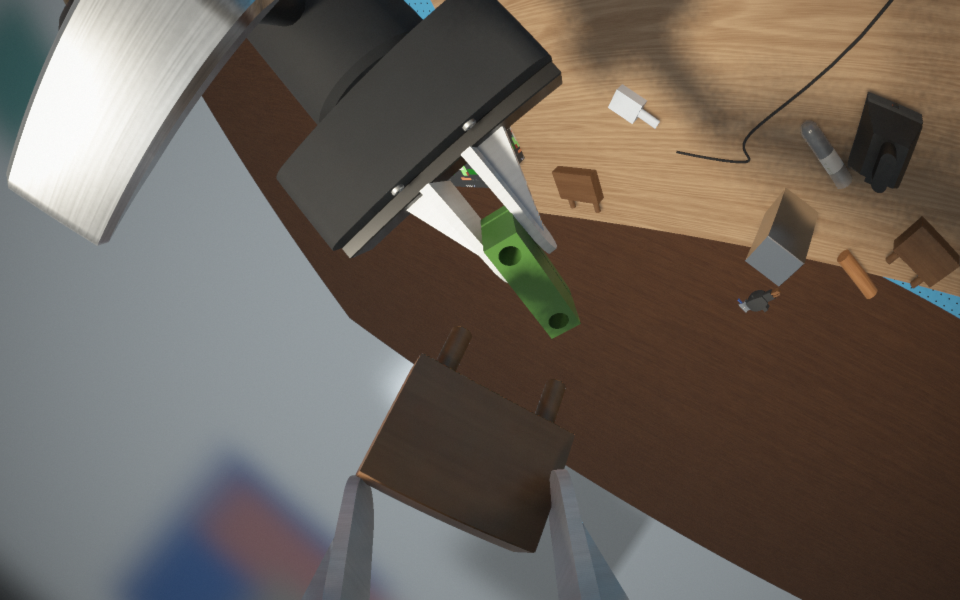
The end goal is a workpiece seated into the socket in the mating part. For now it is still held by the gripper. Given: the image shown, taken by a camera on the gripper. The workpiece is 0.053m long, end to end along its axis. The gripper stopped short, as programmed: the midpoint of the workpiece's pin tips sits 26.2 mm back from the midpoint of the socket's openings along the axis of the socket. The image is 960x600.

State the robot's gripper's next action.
Swing the workpiece's rear end 26° right and 11° closer to the camera, pivoting on its leading end. Roll it 31° clockwise, as seen from its rear end. Move the workpiece 12.1 mm right and 4.5 mm closer to the camera. Then slide it straight in.
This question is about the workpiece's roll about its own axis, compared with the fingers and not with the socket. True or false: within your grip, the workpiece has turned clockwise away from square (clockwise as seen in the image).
True
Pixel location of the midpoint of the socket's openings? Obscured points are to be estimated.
x=535, y=290
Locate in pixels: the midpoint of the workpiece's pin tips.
x=510, y=358
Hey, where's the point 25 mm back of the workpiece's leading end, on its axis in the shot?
x=481, y=428
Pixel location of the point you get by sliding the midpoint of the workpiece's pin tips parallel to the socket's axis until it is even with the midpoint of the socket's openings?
x=503, y=306
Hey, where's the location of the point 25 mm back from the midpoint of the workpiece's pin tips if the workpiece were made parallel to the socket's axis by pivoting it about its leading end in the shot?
x=518, y=421
